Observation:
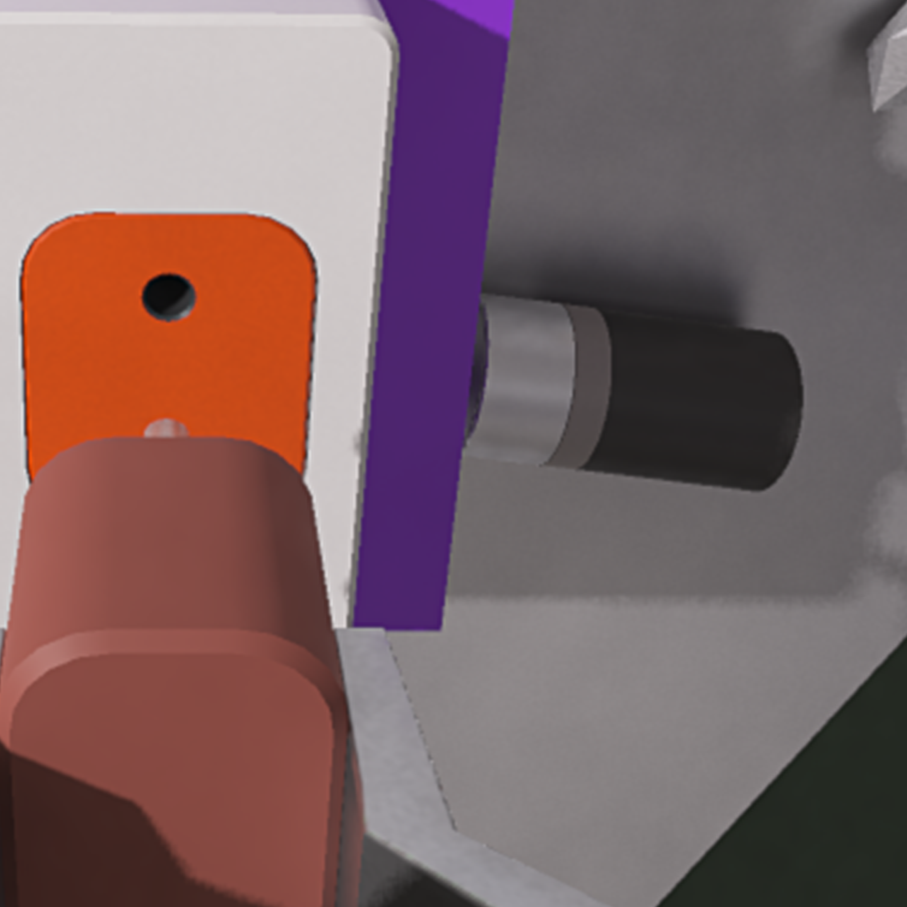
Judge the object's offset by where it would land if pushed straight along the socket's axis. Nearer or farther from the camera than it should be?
farther
